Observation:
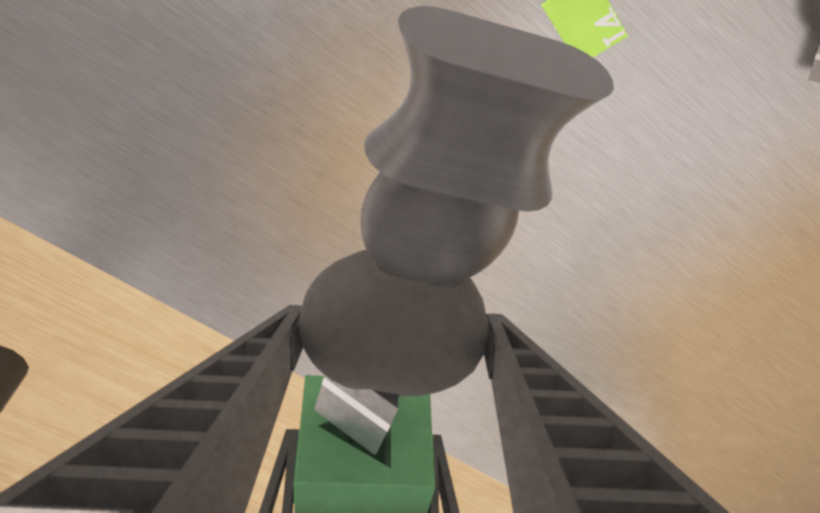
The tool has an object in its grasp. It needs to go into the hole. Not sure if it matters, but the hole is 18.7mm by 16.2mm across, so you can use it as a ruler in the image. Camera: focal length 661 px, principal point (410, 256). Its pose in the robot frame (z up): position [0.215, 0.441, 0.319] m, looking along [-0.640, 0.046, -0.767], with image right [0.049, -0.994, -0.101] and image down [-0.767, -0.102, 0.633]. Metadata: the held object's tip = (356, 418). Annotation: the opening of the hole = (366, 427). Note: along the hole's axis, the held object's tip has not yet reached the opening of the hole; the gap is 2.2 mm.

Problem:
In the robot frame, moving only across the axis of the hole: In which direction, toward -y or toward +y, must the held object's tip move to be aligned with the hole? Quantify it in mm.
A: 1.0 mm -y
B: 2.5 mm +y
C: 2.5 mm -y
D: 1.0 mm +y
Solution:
C

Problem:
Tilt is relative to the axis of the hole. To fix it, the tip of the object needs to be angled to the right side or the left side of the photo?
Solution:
It needs to be angled to the right side.

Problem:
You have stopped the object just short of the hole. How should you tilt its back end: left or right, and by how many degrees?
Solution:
Left, 9°

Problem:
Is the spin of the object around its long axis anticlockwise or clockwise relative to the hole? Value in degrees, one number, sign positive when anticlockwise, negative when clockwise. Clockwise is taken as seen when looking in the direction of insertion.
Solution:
-3

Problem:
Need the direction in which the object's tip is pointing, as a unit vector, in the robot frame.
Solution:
[-0.97, 0.23, -0.08]

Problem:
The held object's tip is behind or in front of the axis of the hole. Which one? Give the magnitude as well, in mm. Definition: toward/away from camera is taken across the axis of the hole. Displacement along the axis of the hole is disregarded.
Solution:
Behind, 0.8 mm

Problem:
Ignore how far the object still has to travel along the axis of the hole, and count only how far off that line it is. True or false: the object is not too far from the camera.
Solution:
False

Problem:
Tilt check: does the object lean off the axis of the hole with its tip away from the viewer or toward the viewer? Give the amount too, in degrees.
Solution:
Toward, 1 degree

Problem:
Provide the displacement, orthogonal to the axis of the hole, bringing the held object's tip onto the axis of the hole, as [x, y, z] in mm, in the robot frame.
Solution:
[-0.3, -2.5, 0.6]
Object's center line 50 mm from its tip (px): (419, 265)
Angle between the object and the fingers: 63 degrees
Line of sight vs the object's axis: 32 degrees
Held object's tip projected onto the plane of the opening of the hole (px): (355, 423)
